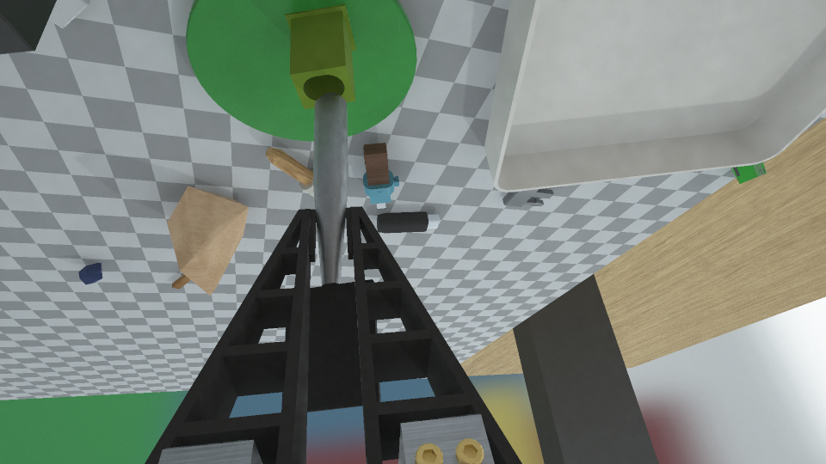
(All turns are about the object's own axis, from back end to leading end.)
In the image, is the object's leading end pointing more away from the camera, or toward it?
Away
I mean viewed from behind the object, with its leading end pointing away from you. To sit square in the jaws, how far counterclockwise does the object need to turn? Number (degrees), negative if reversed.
-14
